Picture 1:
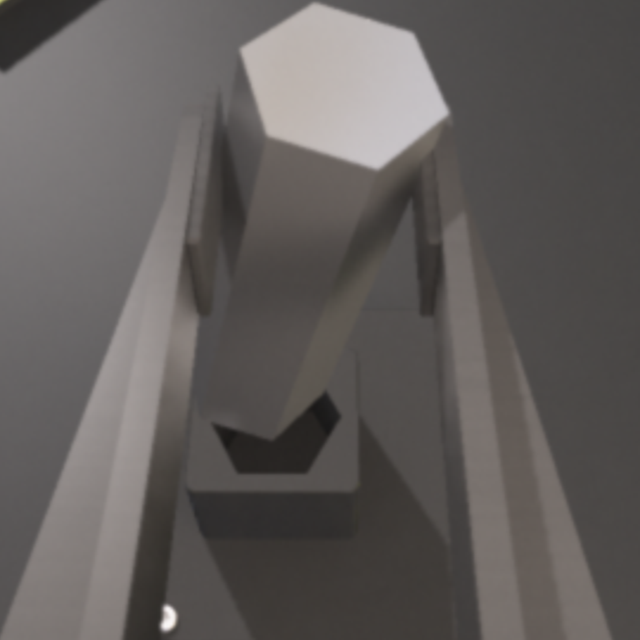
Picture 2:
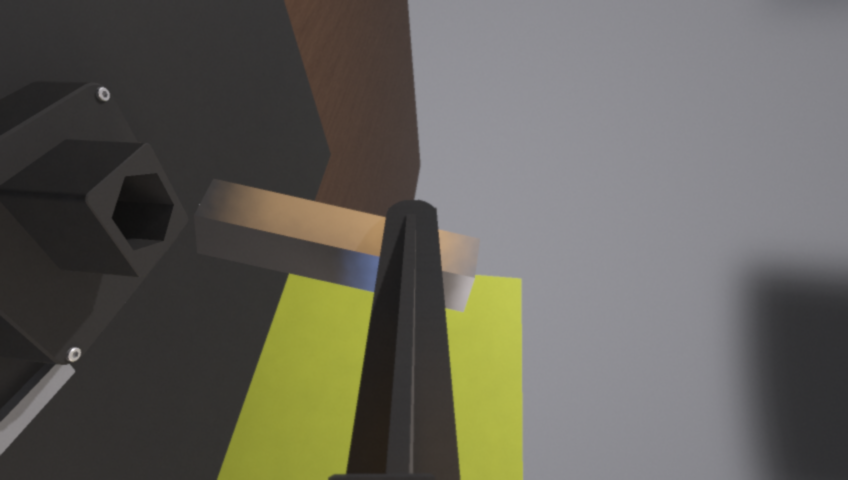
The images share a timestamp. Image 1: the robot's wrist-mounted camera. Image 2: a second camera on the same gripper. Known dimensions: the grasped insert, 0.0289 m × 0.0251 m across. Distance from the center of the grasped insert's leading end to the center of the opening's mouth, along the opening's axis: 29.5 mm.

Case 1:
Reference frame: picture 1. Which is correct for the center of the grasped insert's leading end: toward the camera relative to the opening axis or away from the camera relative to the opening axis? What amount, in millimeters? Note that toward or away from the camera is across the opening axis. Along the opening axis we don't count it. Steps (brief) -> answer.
Picture 1: tip at [254, 371], opening at [274, 416]
Picture 2: tip at [215, 216], opening at [145, 210]
Let g be the gap along the axis, d the offset away from picture 1's camera, and s the offset to the right in picture 1
s ≈ -3.0 mm
In picture 1 it looks 9.2 mm out along the axis: 0.4 g + 0.92 d + 0.01 s = 9.2
In picture 2 it looks 20.3 mm out along the axis: 0.77 g + 0.39 d + 0.5 s = 20.3
Solving: g = 29.8 mm, d = -2.9 mm
Answer: toward, 2.9 mm

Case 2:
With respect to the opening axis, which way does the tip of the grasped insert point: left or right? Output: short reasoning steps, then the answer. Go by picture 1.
Tip at [254, 371]
50 mm back along its center line: [295, 239]
If it were straight, that would be at [233, 234]
The difference has a component of 60.1 px right
At about 6.21 px/mm, that's 60.1 / 6.21 = 9.7 mm
Its rear end leans asin(9.7 / 50) = 11° that way, so its tip points left
Answer: left

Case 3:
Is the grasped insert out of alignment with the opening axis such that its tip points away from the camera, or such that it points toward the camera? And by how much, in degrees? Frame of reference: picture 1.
away, 2 deg

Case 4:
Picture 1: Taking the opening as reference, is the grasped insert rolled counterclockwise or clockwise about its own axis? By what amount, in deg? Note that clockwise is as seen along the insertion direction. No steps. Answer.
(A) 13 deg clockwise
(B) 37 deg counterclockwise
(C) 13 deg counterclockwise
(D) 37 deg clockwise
A
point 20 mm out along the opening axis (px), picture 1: [269, 377]
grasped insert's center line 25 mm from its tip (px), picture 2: [286, 232]
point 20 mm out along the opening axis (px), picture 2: [197, 214]
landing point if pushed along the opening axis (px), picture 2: [137, 211]
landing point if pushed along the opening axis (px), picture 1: [263, 430]
